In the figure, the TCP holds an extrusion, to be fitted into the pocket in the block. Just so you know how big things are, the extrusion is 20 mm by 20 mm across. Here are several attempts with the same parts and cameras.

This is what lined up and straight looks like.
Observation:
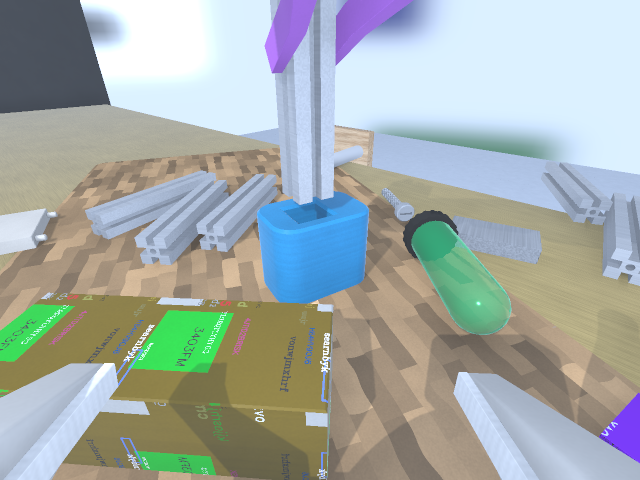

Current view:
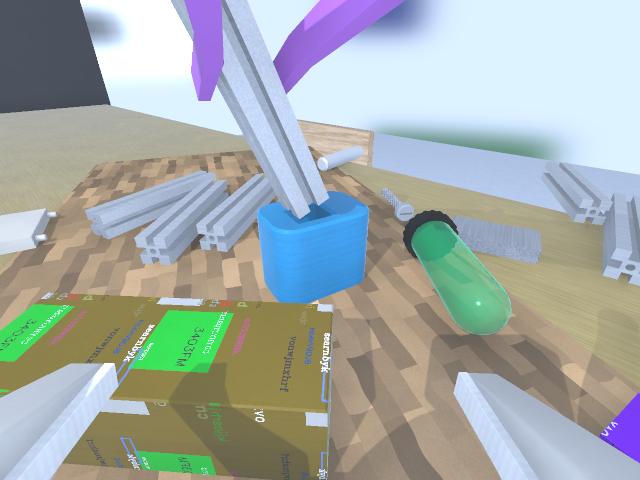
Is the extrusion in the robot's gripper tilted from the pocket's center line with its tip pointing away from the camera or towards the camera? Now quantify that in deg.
Away, 12.2 degrees
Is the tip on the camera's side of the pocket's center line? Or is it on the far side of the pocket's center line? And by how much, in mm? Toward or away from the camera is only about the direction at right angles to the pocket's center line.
Far side, 2 mm
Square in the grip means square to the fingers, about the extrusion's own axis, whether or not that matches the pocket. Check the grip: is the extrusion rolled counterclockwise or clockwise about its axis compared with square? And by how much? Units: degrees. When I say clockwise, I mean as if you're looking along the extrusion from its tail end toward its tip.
Counterclockwise, 0.1 degrees
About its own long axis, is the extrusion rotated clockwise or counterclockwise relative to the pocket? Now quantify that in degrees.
Counterclockwise, 1.0 degrees

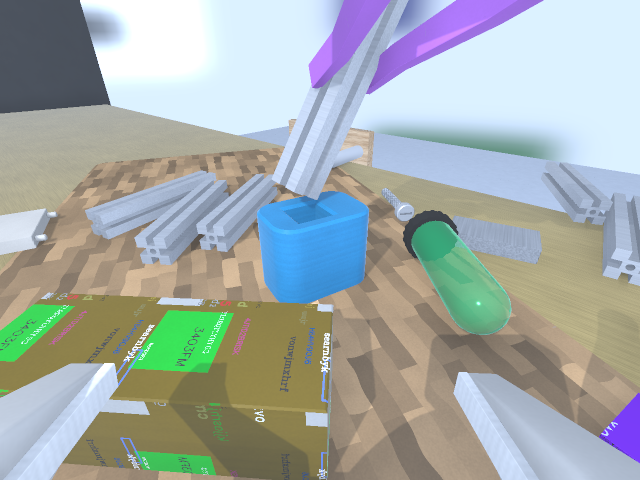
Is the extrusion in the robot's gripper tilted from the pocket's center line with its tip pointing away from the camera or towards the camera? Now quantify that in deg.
Towards, 15.3 degrees
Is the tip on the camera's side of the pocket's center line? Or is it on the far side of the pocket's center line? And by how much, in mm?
Far side, 12 mm
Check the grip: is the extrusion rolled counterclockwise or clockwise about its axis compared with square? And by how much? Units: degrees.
Counterclockwise, 14.3 degrees
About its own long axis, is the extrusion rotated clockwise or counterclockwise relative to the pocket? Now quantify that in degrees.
Counterclockwise, 14.2 degrees

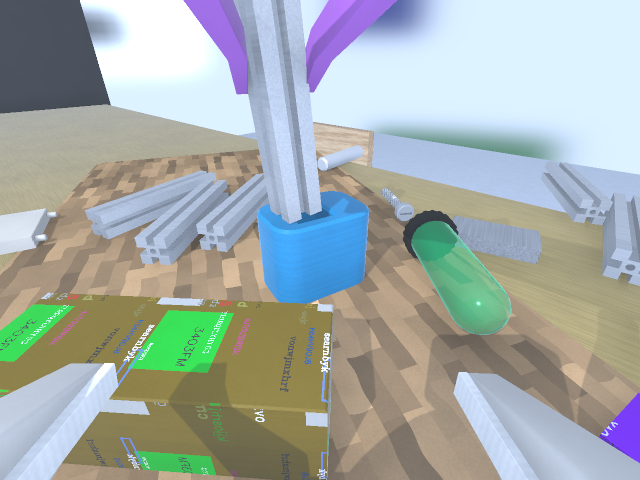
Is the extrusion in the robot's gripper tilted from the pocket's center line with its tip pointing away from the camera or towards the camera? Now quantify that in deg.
Away, 2.9 degrees
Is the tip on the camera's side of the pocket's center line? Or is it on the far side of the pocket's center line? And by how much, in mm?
Camera's side, 3 mm
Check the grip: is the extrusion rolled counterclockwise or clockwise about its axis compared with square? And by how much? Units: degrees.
Counterclockwise, 21.1 degrees
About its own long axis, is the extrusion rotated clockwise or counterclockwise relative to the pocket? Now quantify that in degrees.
Counterclockwise, 4.5 degrees

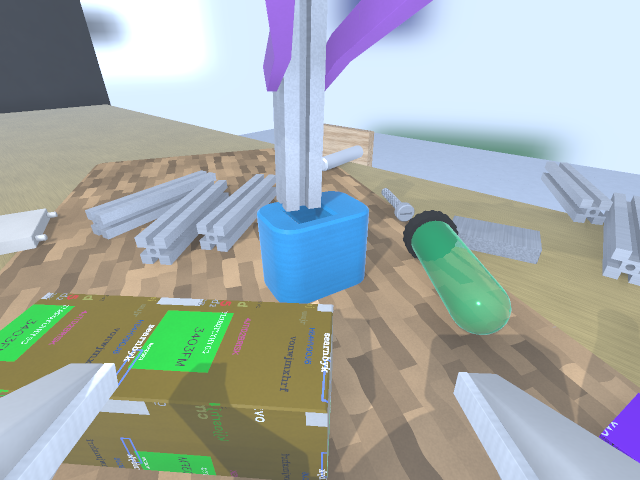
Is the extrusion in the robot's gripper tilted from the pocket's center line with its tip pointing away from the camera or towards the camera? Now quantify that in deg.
Towards, 1.1 degrees
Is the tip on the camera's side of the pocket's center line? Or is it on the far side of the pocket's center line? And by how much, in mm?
Far side, 10 mm
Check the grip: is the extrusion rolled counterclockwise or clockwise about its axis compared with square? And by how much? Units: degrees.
0.0 degrees
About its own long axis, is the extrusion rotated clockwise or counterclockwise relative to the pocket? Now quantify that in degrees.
Clockwise, 8.3 degrees

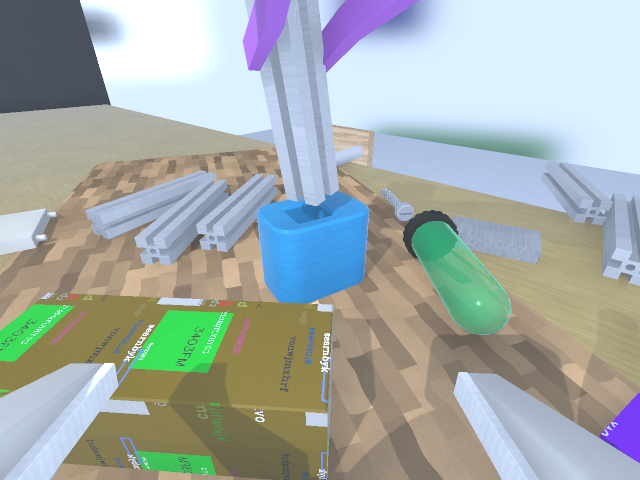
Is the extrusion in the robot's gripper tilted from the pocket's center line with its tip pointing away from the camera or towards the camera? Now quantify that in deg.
Away, 4.5 degrees
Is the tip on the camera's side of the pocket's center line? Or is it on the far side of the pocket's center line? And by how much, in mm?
Camera's side, 1 mm
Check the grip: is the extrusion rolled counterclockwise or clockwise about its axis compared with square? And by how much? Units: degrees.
Counterclockwise, 22.8 degrees
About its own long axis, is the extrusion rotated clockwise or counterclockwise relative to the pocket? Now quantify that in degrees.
Counterclockwise, 22.7 degrees

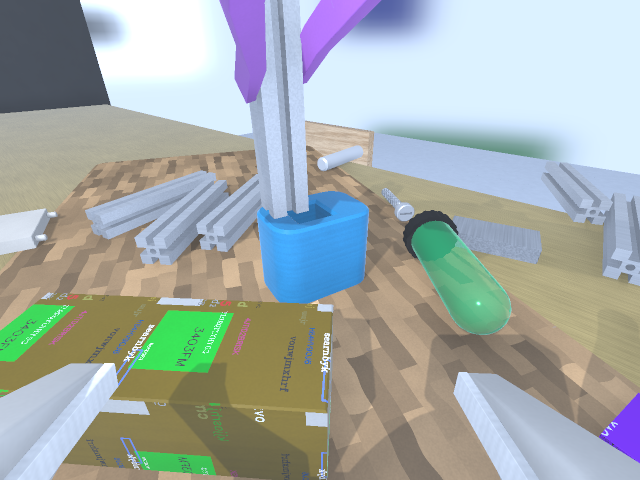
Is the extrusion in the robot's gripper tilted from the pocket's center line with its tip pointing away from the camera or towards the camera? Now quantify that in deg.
Away, 0.4 degrees
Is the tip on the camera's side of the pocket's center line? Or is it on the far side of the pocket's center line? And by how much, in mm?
Far side, 4 mm
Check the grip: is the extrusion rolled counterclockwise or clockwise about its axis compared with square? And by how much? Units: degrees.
Clockwise, 2.6 degrees
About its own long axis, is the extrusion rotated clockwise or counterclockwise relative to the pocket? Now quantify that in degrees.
Clockwise, 2.7 degrees

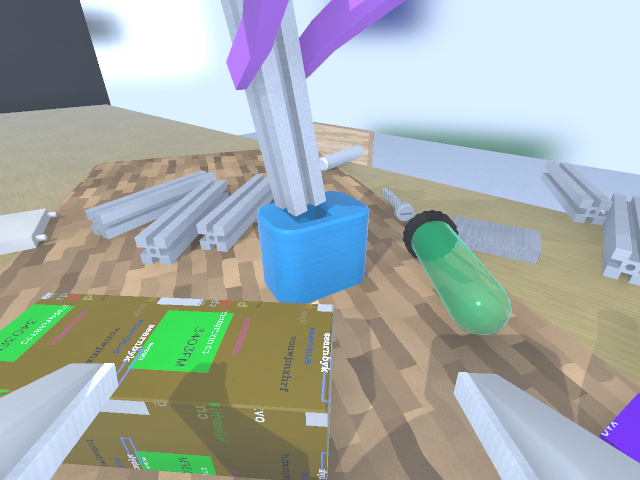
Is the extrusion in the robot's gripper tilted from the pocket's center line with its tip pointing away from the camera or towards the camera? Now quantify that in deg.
Away, 4.7 degrees
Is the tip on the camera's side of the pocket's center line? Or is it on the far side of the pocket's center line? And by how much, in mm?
0 mm
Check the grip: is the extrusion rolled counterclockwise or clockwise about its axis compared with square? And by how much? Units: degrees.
Clockwise, 0.1 degrees
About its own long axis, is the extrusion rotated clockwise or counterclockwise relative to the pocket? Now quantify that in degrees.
Counterclockwise, 7.7 degrees
